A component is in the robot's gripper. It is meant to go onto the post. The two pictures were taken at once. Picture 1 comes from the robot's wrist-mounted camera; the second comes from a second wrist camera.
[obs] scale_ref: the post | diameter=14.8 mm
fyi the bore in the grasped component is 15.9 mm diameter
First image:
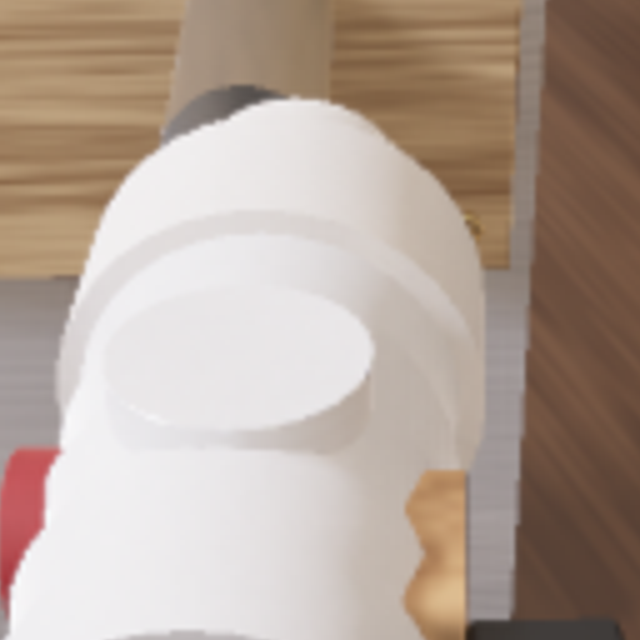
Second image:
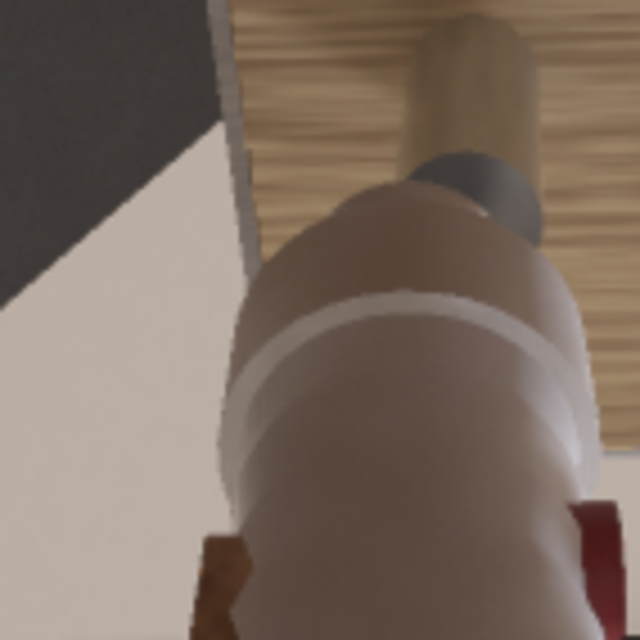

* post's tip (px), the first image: (244, 166)
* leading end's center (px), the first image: (300, 207)
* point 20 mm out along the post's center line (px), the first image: (232, 284)
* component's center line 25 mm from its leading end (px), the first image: (275, 371)
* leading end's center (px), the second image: (409, 276)
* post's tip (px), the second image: (466, 224)
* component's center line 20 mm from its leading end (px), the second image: (409, 396)
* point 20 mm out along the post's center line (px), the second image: (461, 331)
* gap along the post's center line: 9 mm
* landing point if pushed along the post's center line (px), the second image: (413, 232)
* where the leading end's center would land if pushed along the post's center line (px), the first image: (302, 158)
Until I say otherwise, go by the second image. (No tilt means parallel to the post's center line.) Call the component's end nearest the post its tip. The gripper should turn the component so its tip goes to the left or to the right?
So the tip goes to the right.
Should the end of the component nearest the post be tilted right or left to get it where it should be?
right
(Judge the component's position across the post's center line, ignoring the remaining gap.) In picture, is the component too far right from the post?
No
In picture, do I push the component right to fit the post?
Yes
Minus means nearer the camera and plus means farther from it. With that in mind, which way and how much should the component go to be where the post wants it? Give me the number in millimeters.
-1 mm
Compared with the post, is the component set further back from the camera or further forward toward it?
Further back
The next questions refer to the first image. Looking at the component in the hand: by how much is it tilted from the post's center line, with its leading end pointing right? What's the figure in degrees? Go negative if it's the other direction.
3.0
